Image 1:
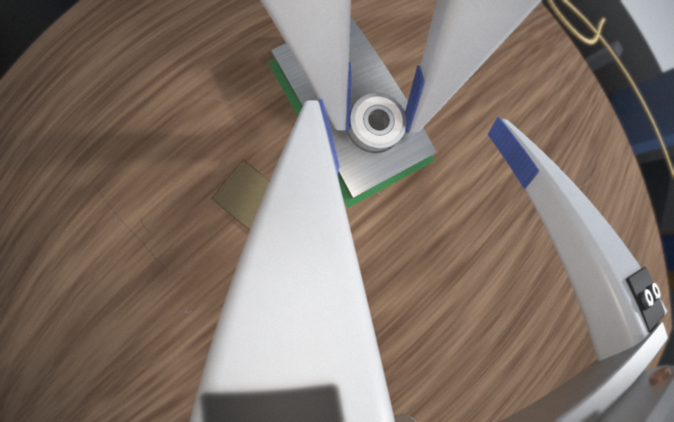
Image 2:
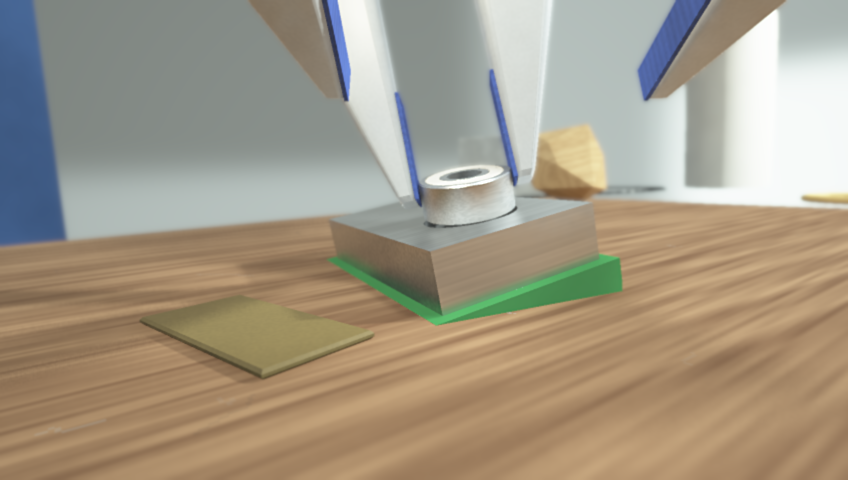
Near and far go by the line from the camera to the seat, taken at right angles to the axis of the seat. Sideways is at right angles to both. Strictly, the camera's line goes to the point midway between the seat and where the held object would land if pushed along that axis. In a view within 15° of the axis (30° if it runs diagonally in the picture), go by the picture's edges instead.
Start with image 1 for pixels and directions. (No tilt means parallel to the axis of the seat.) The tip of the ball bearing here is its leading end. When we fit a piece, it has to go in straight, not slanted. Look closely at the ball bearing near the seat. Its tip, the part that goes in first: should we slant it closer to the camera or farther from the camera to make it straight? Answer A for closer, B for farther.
A
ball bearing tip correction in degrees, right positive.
4
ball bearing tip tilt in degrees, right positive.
-4
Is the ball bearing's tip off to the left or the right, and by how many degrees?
The left, 4°
